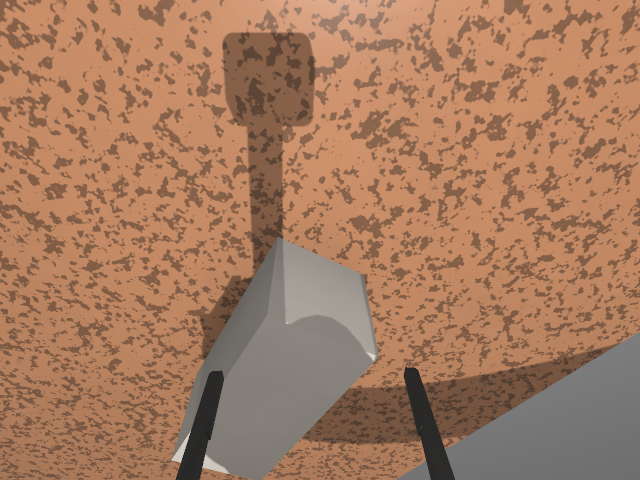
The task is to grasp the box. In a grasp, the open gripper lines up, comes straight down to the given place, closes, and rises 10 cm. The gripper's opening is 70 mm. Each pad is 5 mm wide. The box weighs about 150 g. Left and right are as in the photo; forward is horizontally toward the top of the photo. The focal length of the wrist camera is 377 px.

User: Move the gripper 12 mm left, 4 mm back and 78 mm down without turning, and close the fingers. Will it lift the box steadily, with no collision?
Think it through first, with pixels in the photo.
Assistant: Open fingertips: [230, 262] and [354, 260]
Their height above the table: 20 mm
Way in: clear.
The fingers overlap it by 46 mm from their tips.
They only catch its edge, so the first finger pushes it aside.
Answer: No.

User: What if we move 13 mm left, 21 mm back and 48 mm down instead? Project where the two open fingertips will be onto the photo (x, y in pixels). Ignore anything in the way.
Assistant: [222, 323] and [356, 321]

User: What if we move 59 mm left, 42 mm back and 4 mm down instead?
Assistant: [107, 428] and [263, 425]

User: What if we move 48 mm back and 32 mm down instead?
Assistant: [247, 381] and [380, 379]

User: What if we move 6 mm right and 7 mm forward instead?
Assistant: [237, 361] and [422, 358]
